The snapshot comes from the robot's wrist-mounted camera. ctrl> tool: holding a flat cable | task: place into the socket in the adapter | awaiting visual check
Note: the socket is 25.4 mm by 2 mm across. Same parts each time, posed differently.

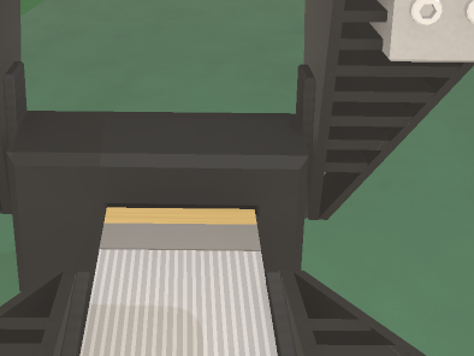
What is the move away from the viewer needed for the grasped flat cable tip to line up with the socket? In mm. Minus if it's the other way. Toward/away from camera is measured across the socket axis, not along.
0.2
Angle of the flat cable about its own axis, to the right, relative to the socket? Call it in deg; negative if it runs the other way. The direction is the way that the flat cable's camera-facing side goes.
0
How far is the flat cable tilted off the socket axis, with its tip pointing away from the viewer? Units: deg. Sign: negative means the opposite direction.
0
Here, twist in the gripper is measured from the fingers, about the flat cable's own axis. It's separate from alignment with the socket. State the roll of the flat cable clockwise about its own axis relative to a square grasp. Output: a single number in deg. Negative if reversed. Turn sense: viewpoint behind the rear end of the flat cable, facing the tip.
0
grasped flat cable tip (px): x=180, y=211
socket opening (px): x=181, y=210
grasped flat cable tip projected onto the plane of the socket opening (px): x=180, y=209

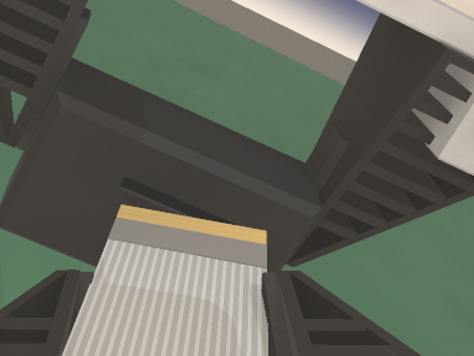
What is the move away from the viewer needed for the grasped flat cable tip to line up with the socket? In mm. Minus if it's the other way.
0.0
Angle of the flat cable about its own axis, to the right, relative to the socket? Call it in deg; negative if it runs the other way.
-20
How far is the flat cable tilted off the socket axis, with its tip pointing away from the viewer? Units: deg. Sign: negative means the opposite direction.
6
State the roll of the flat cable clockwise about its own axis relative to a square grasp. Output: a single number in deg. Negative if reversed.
7
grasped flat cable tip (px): x=192, y=220
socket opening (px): x=190, y=211
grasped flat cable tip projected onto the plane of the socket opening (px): x=191, y=211

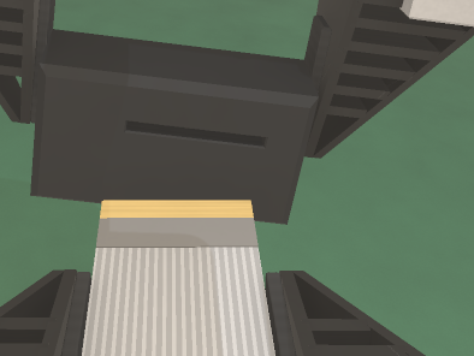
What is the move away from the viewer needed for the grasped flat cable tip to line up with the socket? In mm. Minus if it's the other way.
-4.6
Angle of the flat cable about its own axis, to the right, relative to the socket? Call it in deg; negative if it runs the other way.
-8
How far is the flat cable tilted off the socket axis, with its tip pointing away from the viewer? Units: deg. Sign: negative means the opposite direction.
-3
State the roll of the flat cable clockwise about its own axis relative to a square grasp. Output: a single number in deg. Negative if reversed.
0
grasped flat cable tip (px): x=176, y=203
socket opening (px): x=196, y=134
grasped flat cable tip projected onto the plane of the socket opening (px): x=176, y=156

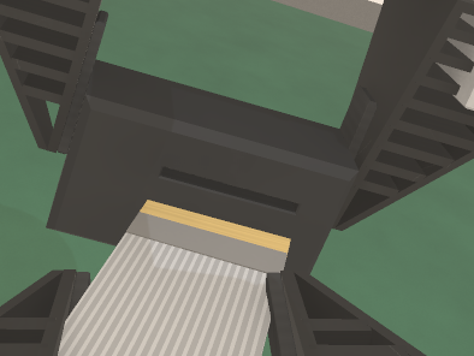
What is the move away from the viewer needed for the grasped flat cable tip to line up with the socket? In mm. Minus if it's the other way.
-0.3
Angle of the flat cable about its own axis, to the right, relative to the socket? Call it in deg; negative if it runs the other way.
-12
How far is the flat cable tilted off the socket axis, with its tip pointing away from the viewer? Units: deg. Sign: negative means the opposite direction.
8
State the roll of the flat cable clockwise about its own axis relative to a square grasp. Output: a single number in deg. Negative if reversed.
6
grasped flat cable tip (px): x=216, y=221
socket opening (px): x=230, y=190
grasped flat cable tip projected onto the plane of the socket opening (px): x=213, y=193

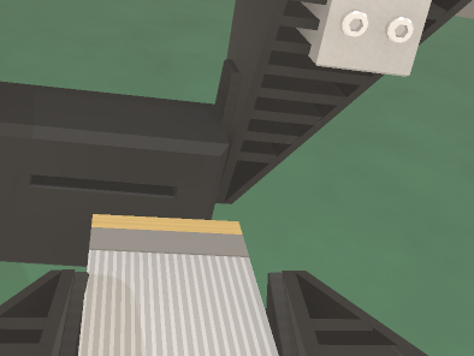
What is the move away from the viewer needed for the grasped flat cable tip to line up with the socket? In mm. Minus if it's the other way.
-3.4
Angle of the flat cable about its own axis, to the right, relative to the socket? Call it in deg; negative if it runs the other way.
-4
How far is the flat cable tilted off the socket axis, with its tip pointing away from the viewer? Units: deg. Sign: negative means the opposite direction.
9
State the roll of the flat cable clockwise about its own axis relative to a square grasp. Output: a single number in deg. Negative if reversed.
5
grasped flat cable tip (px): x=165, y=221
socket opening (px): x=104, y=186
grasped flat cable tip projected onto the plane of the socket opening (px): x=161, y=195

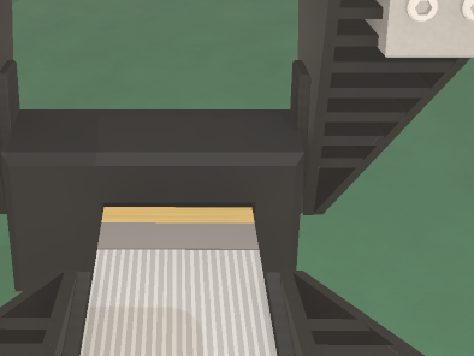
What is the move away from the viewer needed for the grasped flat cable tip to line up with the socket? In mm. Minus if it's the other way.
0.0
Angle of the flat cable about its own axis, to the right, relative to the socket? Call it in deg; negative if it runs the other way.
0
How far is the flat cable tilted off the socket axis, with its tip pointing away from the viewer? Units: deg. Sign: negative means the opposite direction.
0
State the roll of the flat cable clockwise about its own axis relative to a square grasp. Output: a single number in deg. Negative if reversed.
0
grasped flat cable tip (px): x=177, y=210
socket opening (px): x=177, y=208
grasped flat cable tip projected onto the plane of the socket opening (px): x=177, y=208

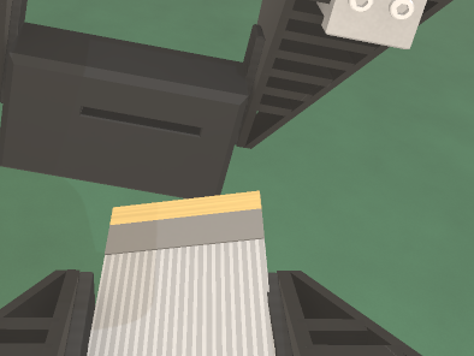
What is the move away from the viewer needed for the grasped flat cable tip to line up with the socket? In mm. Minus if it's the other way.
4.8
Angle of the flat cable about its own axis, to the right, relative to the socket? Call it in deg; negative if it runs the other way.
-22
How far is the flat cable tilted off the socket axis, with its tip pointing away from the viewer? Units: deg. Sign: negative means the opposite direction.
-3
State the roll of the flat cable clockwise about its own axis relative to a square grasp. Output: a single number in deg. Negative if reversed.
-11
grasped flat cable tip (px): x=185, y=201
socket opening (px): x=141, y=121
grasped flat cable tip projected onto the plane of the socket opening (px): x=185, y=104

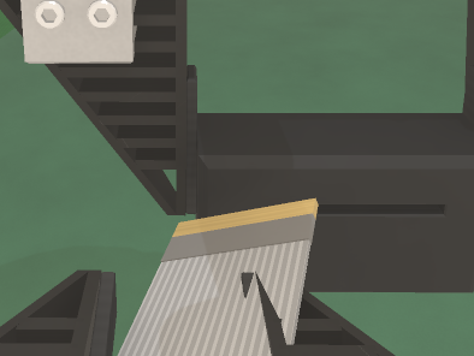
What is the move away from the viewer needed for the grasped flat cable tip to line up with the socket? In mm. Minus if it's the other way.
8.3
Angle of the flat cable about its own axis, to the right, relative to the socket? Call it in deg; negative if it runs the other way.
-23
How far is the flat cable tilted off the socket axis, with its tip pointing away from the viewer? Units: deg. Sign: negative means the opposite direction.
6
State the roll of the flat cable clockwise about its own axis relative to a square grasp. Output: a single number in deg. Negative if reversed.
-23
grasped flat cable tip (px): x=245, y=213
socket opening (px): x=370, y=210
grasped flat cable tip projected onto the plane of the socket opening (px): x=243, y=200
